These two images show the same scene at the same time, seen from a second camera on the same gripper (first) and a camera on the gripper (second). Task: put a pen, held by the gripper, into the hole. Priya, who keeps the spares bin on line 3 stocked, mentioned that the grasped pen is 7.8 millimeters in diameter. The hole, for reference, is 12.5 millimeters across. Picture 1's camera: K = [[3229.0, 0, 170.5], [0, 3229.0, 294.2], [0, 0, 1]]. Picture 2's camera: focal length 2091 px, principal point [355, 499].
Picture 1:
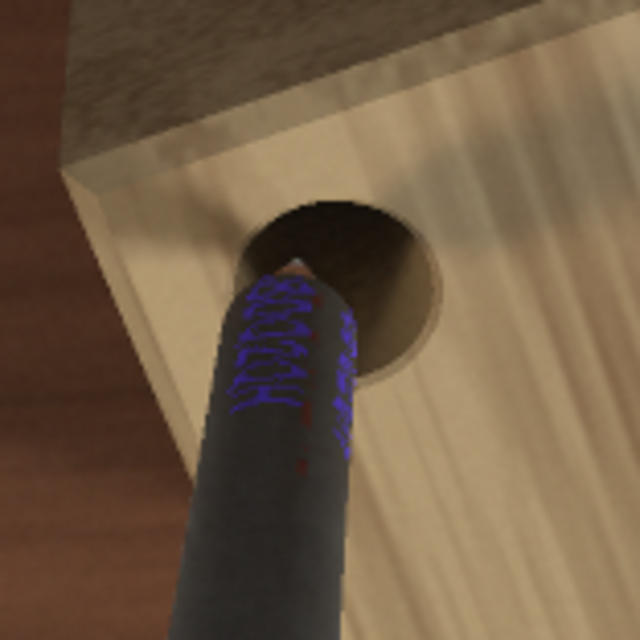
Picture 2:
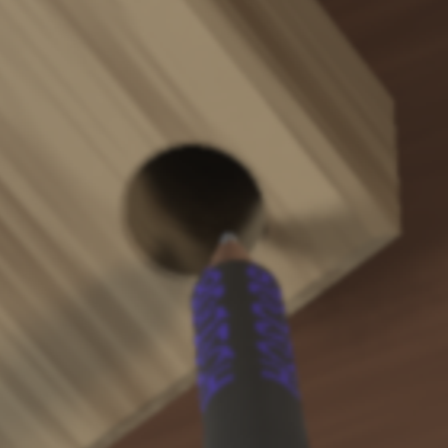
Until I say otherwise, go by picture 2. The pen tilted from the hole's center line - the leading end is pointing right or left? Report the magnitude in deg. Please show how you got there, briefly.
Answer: Leading end at [228, 237]
30 mm back along its center line: [249, 398]
If it were straight, that would be at [207, 365]
The difference has a component of 48.0 px right
At about 13.0 px/mm, that's 48.0 / 13.0 = 3.7 mm
Its back end leans asin(3.7 / 30) = 7° that way, so its leading end points left
Answer: Left, 7°
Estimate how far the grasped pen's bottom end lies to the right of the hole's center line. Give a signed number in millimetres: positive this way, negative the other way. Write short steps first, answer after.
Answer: Leading end at [228, 237], hole at [194, 213]
Gap along the axis ≈ 1.1 mm
Pushed straight in, it lands at [229, 233]
Its miss has a component of 37.4 px right
Scale that way ≈ 11.17 px/mm
Offset = 37.4 / 11.17 = 3.3 mm
Answer: 3.3
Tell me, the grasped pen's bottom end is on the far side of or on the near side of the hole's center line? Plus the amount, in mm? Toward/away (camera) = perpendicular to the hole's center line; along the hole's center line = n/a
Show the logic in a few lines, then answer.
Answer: Picture 2: leading end at [228, 237], hole at [194, 213]
Picture 1: leading end at [297, 265], hole at [333, 295]
Let g be the gap along the axis, d the offset away from picture 2's camera, and s the offset to the right in picture 2
s ≈ 3.3 mm
In picture 2 it looks 1.4 mm out along the axis: 0.32 g + 0.95 d - 0.03 s = 1.4
In picture 1 it looks -2.1 mm out along the axis: 0.44 g - 0.73 d - 0.52 s = -2.1
Solving: g = 1.1 mm, d = 1.2 mm
Answer: Far side, 1.2 mm
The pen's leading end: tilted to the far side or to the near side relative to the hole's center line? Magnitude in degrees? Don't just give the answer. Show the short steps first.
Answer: Leading end at [228, 237]
30 mm back along its center line: [249, 398]
If it were straight, that would be at [207, 365]
The difference has a component of 25.2 px to the far side
At about 11.94 px/mm, that's 25.2 / 11.94 = 2.1 mm
Its back end leans asin(2.1 / 30) = 4° that way, so its leading end points to the near side
Answer: Near side, 4°
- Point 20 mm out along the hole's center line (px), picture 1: [349, 452]
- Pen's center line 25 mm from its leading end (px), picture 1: [280, 413]
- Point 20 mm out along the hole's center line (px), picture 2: [178, 292]
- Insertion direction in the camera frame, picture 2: [0.00, -0.44, 0.90]
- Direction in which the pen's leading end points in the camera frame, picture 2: [-0.11, -0.52, 0.85]
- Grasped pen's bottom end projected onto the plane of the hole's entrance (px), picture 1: [296, 257]
